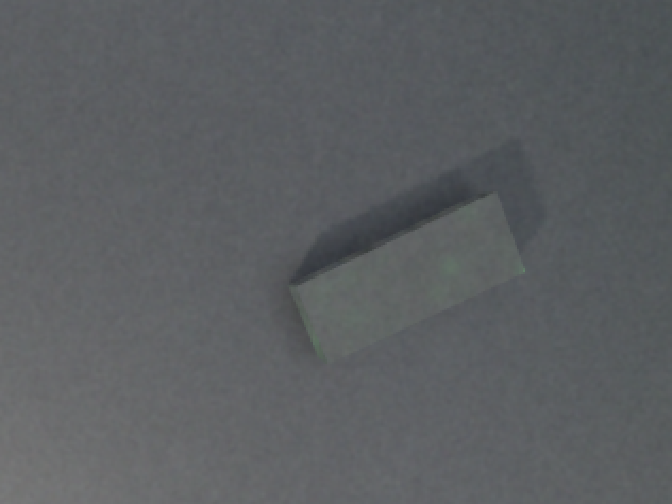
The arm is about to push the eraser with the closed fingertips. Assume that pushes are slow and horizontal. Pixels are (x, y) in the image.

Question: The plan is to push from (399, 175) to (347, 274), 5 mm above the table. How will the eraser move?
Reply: It slides, and turns counterclockwise by about 10° (seen from above).

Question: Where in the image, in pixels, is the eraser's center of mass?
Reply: (404, 278)

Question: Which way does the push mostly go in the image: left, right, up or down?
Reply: down
